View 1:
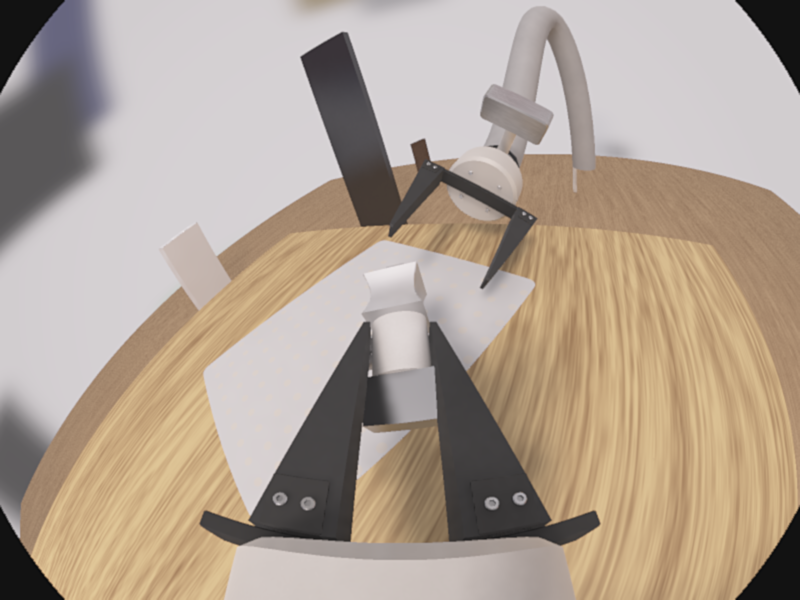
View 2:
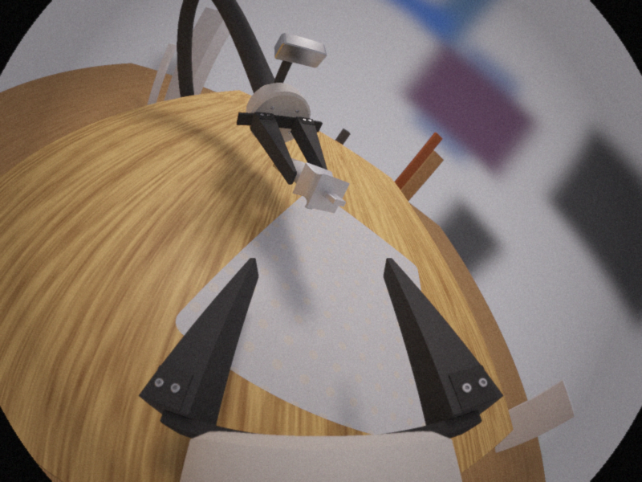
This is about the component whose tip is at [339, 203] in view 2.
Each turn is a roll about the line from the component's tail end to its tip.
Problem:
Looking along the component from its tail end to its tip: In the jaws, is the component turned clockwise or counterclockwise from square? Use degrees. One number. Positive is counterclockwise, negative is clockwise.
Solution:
15
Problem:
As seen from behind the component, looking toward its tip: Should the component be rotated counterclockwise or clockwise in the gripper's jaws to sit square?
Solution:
clockwise
